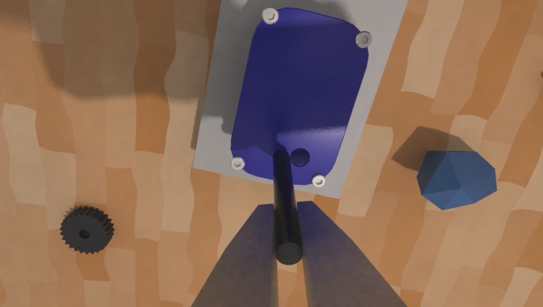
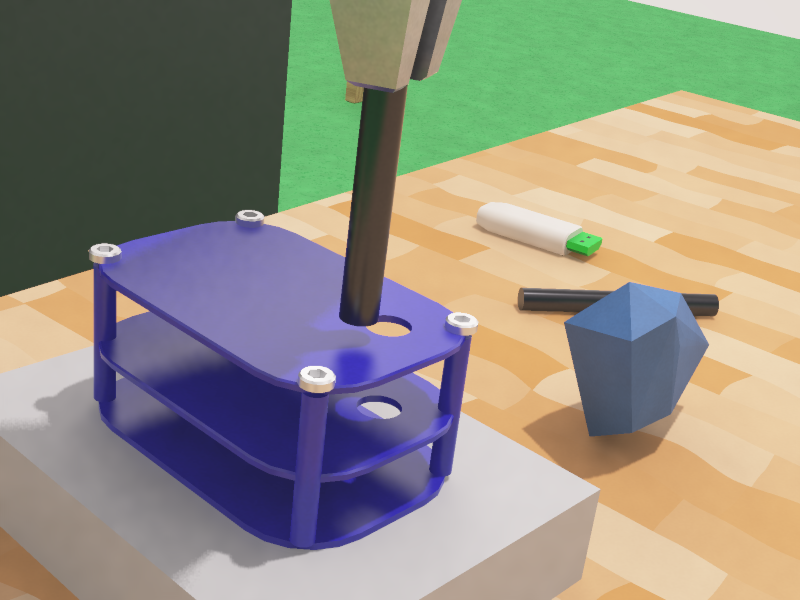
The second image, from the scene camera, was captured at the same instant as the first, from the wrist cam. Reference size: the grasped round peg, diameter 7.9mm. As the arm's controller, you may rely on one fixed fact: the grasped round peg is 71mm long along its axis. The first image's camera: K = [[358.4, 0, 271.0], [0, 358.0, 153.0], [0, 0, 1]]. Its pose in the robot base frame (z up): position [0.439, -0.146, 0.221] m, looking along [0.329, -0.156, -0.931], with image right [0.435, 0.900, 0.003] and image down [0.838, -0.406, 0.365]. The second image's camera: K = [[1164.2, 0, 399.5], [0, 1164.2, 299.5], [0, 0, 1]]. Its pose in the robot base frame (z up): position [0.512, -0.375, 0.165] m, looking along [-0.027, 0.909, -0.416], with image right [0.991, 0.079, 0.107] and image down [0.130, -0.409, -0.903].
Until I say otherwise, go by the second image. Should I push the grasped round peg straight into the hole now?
Not yet. Move the grasped round peg 0.0061 m right and 0.0071 m farther from the camera. Then push it straight in.

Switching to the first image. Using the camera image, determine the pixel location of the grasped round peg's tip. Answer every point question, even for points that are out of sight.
(281, 157)

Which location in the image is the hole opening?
(299, 157)

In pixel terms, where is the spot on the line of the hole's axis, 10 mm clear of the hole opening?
(301, 165)

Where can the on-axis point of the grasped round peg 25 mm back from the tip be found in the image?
(283, 181)

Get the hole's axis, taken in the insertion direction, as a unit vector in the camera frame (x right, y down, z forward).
[0.00, -0.36, 0.93]

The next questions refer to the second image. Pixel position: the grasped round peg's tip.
(358, 317)

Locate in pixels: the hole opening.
(388, 325)

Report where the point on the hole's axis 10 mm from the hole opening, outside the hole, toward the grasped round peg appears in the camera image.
(393, 281)

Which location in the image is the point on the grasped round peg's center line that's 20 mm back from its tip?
(369, 223)

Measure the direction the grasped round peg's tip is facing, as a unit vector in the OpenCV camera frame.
[-0.12, 0.90, 0.42]

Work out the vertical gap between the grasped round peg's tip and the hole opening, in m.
0.0045

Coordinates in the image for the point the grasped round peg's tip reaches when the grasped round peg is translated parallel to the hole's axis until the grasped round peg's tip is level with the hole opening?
(356, 337)

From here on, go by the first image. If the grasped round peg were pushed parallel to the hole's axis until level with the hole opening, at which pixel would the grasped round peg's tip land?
(280, 153)
